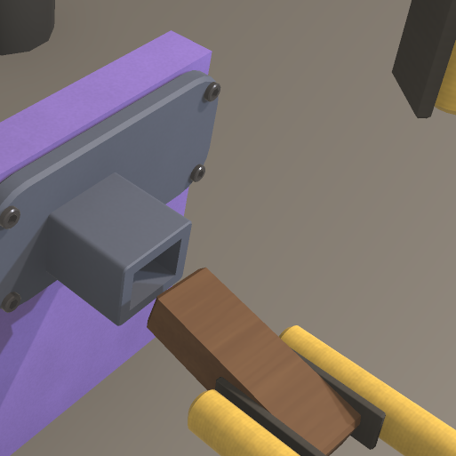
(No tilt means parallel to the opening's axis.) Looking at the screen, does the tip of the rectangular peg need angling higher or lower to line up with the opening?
Lower

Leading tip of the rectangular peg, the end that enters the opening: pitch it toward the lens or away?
Away

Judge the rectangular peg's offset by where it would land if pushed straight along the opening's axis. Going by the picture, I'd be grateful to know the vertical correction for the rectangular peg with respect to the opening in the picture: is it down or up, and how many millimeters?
Up, 1 mm

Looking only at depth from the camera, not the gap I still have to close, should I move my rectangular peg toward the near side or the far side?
Toward the near side.

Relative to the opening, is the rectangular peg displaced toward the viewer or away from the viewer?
Away from the viewer
